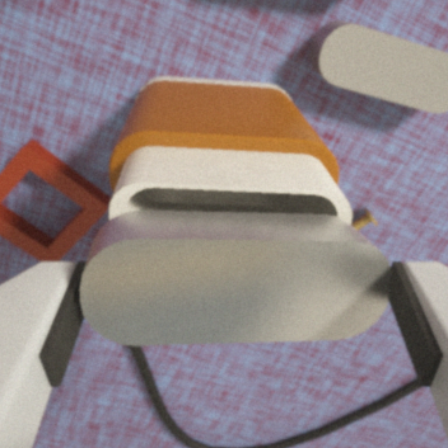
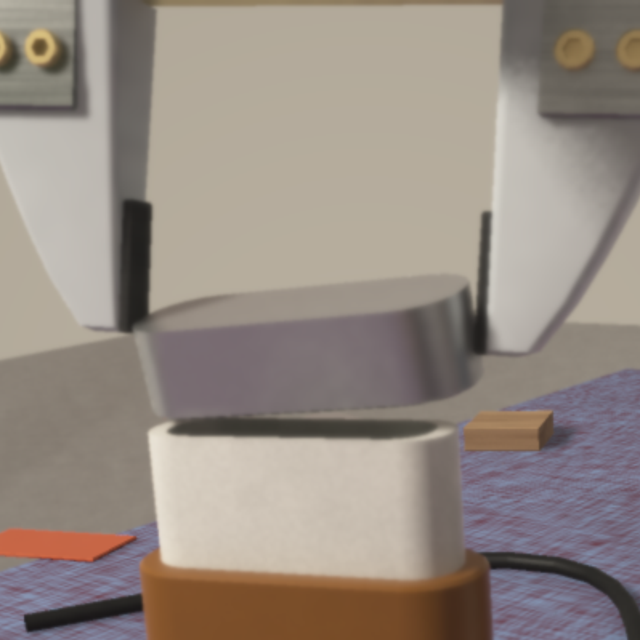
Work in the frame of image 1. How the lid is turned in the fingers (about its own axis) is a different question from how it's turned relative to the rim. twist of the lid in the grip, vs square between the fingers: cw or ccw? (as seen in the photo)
cw

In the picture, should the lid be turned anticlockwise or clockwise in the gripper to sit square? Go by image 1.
anticlockwise

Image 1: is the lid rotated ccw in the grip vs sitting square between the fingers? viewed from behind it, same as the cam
no

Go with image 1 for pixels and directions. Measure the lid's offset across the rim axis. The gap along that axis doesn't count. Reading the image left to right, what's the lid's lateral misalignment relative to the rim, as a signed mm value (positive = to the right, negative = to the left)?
-1.4 mm

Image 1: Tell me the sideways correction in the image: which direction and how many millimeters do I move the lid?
Right, 1.4 mm

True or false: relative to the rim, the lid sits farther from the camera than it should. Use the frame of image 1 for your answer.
True

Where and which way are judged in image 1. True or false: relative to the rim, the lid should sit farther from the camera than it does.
False

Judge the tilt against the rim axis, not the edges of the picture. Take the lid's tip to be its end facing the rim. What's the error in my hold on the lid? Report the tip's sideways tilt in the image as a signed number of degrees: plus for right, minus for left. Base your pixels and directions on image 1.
-6°

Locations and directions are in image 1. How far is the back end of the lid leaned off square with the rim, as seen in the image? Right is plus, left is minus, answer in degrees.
6°

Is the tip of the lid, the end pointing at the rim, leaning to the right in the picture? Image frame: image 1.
No

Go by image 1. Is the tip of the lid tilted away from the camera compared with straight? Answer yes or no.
yes

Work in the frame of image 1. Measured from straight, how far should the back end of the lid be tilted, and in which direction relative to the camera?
8°, away from the camera

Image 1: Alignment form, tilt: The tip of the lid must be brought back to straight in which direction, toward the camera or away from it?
The tip must be brought back 8° toward the camera.
